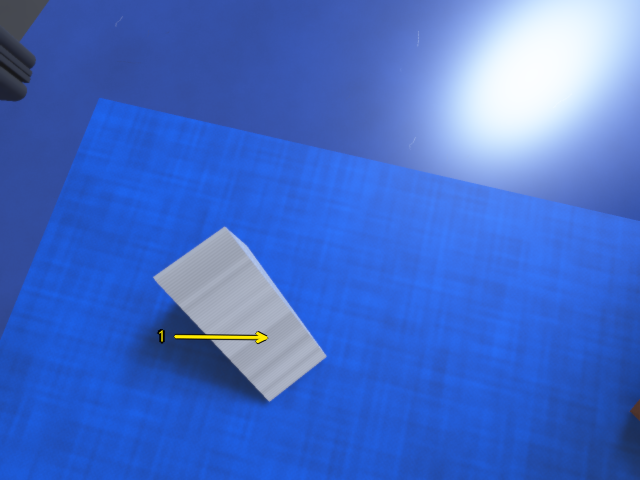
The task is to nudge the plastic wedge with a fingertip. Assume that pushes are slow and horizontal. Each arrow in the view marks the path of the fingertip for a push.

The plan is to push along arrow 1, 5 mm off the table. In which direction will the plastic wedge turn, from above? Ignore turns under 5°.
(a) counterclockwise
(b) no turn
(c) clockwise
a
